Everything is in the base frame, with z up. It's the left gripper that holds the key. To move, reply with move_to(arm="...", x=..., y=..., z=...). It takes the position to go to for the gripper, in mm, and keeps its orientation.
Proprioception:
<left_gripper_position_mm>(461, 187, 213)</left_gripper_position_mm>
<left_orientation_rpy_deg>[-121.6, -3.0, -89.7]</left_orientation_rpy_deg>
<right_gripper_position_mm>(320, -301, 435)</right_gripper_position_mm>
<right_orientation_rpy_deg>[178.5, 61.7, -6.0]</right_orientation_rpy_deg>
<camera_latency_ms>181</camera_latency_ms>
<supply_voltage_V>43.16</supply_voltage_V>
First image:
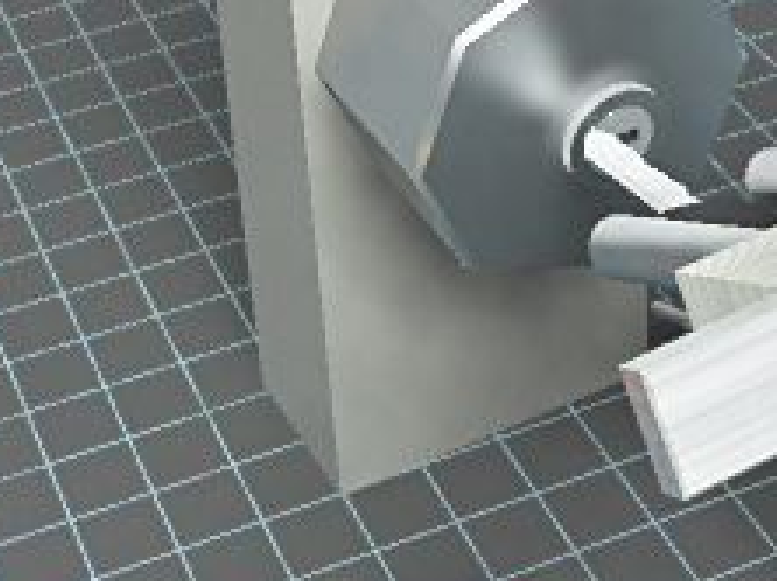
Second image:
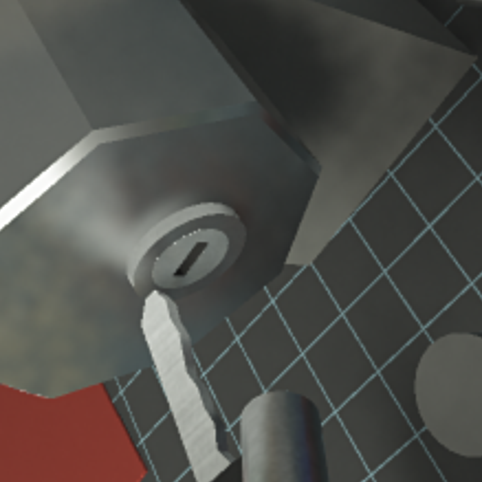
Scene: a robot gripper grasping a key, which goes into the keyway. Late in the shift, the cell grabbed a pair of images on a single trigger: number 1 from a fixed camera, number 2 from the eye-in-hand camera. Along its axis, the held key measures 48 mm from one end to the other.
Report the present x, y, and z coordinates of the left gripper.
(461, 187, 213)
